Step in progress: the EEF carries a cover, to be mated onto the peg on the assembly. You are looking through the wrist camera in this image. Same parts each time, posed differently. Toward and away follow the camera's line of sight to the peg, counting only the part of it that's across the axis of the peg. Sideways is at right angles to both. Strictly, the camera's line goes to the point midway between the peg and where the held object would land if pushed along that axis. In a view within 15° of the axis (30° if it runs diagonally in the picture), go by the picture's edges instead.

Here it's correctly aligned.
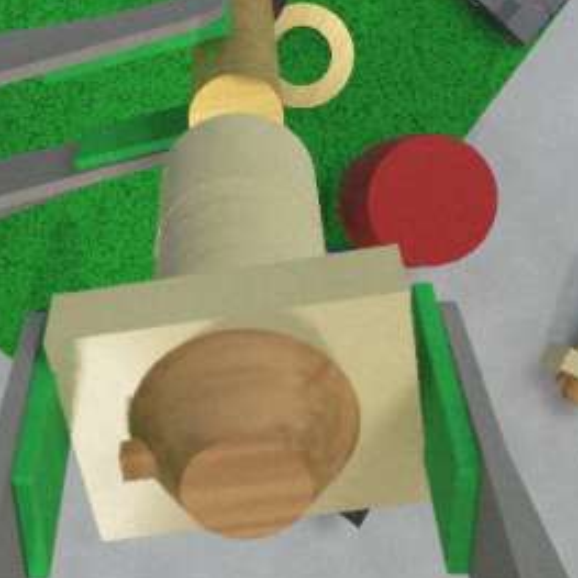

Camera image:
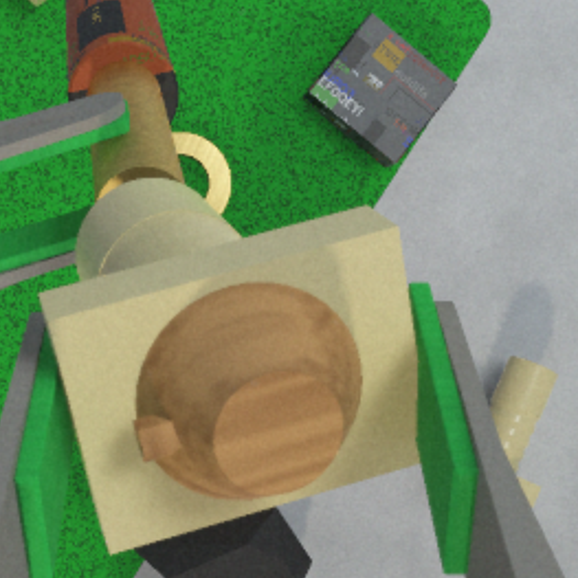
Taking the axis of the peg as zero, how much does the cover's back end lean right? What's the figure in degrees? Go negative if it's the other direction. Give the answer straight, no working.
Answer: +8
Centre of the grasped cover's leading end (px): x=149, y=251
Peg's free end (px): x=143, y=211
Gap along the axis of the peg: 16 mm

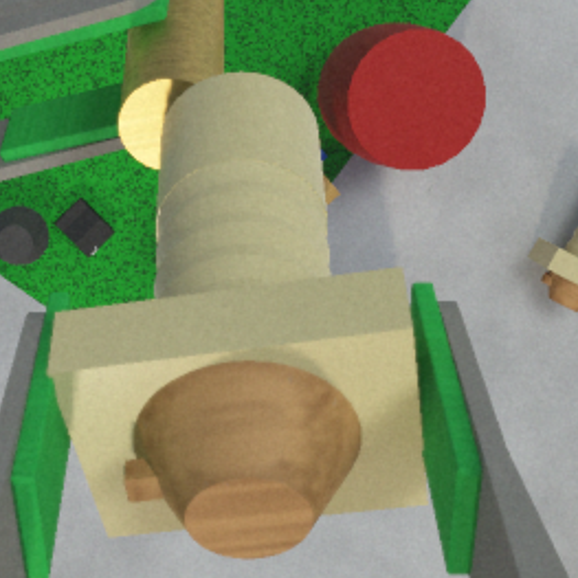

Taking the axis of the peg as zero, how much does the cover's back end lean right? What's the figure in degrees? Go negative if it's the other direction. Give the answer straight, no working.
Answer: 0
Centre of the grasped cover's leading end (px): x=239, y=139
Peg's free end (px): x=171, y=126
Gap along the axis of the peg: 2 mm

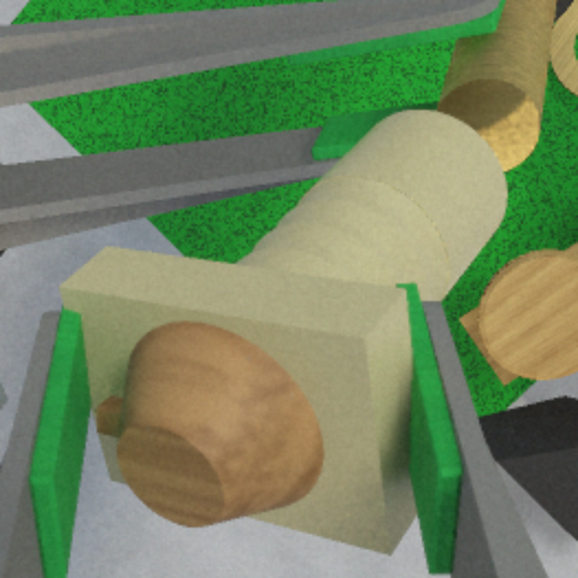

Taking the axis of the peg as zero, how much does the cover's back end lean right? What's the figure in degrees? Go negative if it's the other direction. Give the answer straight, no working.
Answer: -16
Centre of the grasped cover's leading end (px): x=430, y=183
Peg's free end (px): x=486, y=127
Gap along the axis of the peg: 15 mm

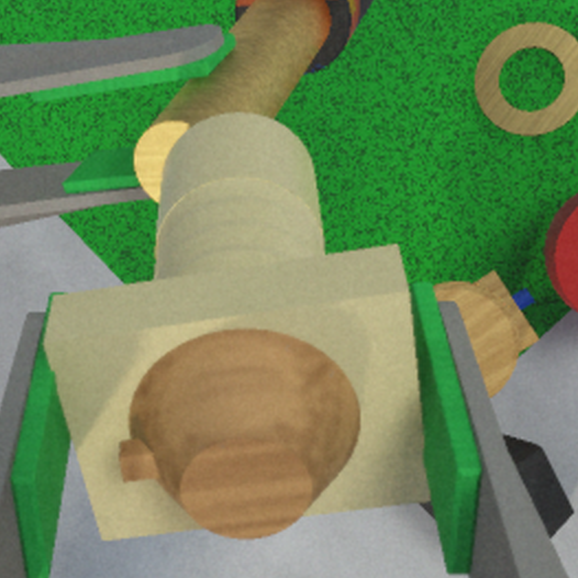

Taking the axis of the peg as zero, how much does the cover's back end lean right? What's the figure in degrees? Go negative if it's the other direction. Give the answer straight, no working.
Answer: +14
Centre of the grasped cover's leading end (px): x=237, y=183
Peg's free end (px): x=181, y=168
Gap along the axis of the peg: 4 mm

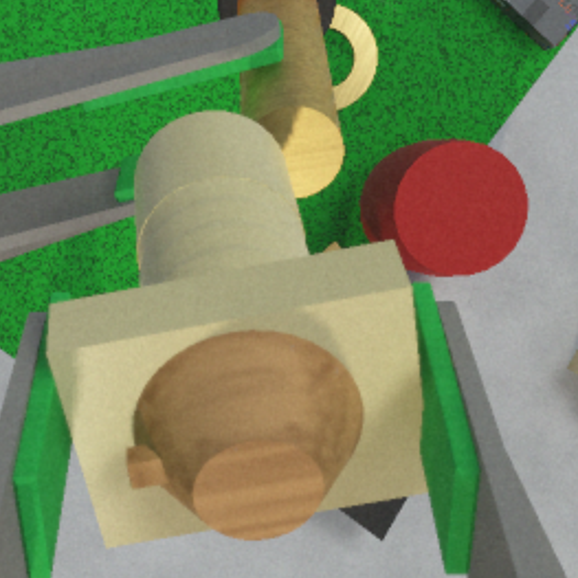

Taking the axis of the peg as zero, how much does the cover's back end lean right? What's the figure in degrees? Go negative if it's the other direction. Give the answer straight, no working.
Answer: +4
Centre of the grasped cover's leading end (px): x=210, y=181
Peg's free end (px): x=292, y=153
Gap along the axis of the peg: 9 mm

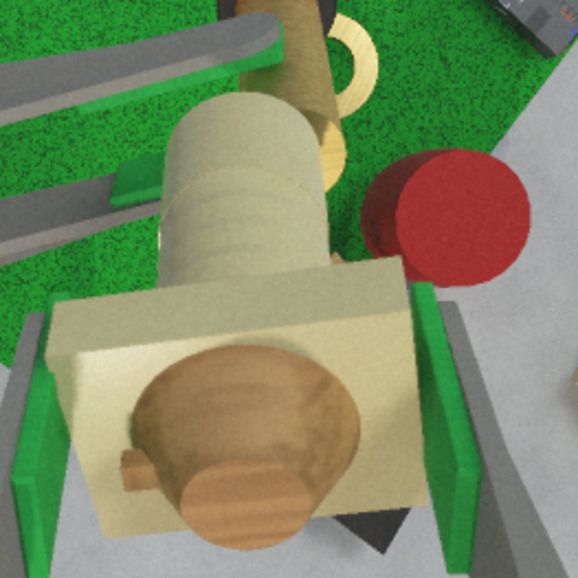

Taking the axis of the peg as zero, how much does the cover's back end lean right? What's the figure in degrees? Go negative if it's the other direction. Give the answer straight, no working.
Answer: -1
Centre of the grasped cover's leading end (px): x=242, y=161
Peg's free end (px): x=293, y=156
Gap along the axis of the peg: 3 mm

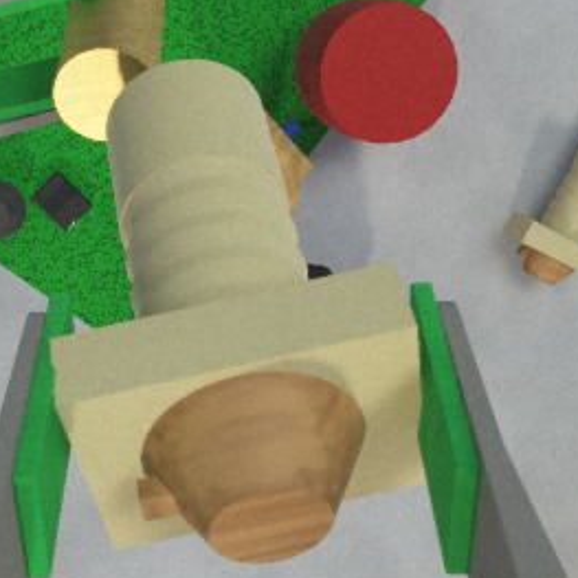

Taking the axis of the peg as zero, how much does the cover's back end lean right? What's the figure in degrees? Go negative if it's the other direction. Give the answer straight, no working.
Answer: +9
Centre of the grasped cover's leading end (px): x=184, y=125
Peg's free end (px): x=106, y=96
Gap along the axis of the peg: 7 mm
